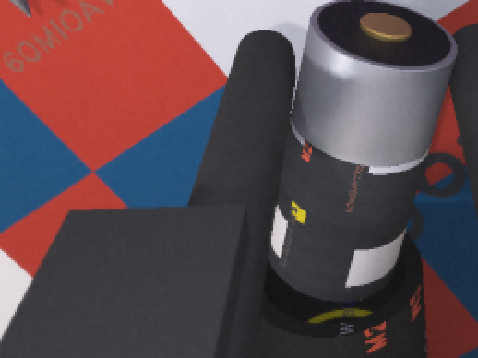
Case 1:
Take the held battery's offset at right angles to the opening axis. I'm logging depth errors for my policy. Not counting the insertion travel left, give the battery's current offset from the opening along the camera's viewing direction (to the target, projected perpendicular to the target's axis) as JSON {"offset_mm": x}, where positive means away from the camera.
{"offset_mm": 1}

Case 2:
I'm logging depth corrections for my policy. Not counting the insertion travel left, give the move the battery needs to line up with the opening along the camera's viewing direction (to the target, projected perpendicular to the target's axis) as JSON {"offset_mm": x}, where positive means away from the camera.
{"offset_mm": -1}

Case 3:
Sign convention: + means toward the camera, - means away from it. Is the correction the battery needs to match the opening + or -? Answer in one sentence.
The correction is +.

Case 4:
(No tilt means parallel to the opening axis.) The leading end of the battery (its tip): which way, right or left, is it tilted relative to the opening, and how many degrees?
Left, 15°

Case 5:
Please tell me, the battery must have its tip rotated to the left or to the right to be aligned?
To the right.

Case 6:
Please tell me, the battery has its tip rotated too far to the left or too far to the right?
Too far to the left.

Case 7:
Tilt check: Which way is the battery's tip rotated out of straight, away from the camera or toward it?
The tip is rotated 5° away from the camera.

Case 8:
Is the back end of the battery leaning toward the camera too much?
Yes

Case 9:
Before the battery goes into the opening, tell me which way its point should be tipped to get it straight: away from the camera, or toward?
Toward
